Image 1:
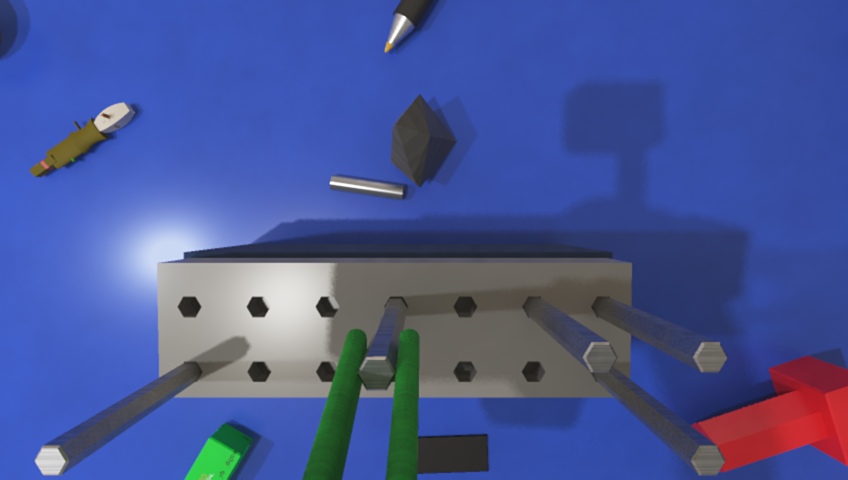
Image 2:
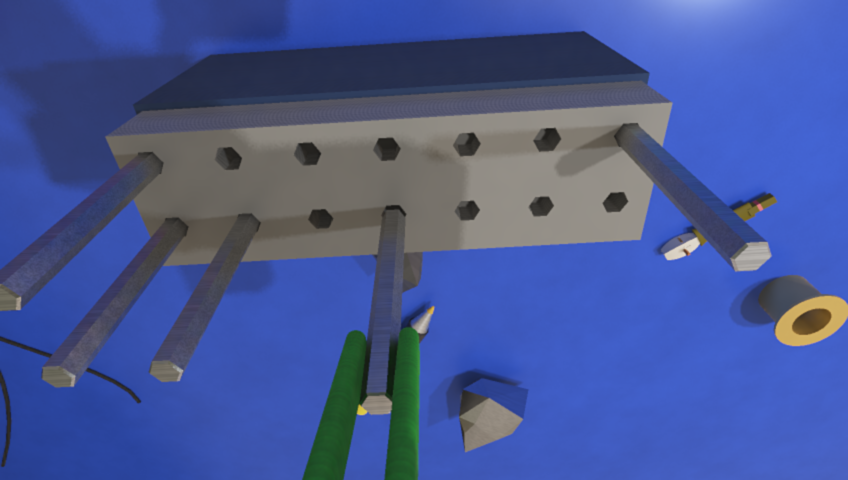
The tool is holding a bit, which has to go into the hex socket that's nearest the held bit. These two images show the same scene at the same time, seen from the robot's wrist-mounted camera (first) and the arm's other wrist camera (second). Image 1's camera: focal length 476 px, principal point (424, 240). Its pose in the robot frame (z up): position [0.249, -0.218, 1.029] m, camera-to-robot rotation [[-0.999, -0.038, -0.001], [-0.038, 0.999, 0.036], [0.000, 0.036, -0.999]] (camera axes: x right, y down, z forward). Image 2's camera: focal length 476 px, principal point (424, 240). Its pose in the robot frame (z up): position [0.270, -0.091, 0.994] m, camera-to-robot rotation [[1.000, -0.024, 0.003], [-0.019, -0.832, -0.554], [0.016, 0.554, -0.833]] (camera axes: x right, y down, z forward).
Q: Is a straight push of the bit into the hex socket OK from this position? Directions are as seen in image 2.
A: Yes. It's lined up and straight, so push it straight in.

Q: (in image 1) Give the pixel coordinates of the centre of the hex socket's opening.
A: (396, 306)

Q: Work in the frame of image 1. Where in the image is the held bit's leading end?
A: (395, 307)

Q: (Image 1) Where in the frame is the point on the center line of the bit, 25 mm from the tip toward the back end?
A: (392, 320)

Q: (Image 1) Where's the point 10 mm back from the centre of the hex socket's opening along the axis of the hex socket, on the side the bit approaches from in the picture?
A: (394, 311)

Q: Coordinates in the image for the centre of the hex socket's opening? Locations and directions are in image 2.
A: (393, 214)

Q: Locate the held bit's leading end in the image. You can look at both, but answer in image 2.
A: (393, 218)

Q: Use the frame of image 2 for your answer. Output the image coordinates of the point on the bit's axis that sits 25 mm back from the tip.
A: (390, 256)

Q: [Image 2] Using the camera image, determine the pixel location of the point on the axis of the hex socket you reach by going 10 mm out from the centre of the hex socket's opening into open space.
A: (392, 228)

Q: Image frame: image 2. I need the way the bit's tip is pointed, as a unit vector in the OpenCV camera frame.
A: [-0.01, -0.55, 0.83]

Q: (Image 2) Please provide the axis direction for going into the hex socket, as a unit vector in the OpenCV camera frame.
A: [-0.02, -0.55, 0.83]

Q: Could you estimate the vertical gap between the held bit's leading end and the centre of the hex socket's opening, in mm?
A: 2

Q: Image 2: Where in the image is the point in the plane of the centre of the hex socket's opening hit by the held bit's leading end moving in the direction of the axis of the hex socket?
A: (394, 214)

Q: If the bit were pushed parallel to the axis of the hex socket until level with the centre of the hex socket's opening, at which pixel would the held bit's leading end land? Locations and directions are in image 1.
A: (396, 306)

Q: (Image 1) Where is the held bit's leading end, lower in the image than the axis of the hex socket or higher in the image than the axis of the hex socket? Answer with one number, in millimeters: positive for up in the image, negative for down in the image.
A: 0
